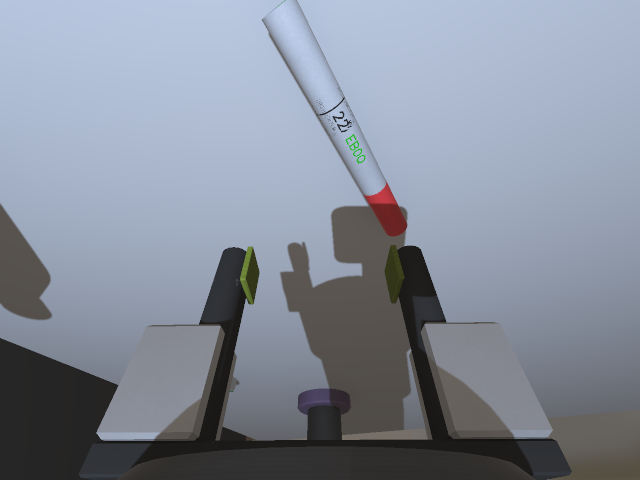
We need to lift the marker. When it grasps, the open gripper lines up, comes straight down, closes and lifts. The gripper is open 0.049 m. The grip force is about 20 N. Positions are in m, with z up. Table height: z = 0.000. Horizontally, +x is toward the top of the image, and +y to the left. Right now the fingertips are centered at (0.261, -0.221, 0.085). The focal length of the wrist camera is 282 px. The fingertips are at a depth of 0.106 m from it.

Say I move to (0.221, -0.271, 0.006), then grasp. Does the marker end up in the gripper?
Yes.

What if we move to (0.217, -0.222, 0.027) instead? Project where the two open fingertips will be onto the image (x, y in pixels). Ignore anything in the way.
(283, 236) and (360, 235)

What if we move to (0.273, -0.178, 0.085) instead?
(127, 237) and (268, 235)

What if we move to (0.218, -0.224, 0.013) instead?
(288, 220) and (362, 219)

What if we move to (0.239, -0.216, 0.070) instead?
(259, 266) and (363, 265)
